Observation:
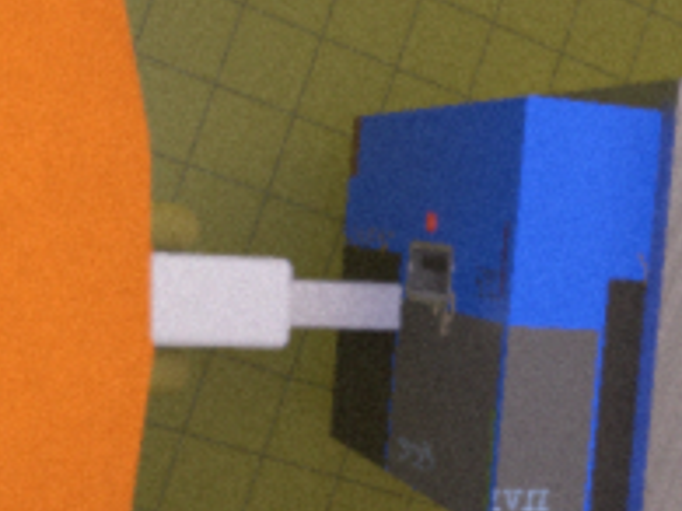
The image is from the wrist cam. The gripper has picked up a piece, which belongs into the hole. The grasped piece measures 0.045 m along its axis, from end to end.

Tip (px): (377, 304)
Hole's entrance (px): (428, 273)
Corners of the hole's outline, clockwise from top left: (411, 246), (451, 252), (447, 301), (408, 292)
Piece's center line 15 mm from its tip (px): (234, 300)
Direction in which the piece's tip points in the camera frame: [0.87, 0.04, 0.49]
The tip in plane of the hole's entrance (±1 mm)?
No
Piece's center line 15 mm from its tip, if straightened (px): (230, 296)
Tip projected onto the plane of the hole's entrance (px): (426, 307)
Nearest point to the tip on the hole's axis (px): (379, 269)
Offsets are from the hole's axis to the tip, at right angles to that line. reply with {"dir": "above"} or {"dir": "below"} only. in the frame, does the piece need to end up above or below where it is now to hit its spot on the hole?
{"dir": "above"}
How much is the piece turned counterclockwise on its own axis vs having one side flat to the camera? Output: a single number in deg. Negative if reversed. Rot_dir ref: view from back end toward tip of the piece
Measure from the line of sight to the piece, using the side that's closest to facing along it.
-1
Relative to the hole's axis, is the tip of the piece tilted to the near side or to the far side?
Far side
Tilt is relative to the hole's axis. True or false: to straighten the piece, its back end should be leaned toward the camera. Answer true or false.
false
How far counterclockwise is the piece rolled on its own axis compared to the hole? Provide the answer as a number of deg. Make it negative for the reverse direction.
3
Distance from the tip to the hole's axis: 3.6 mm
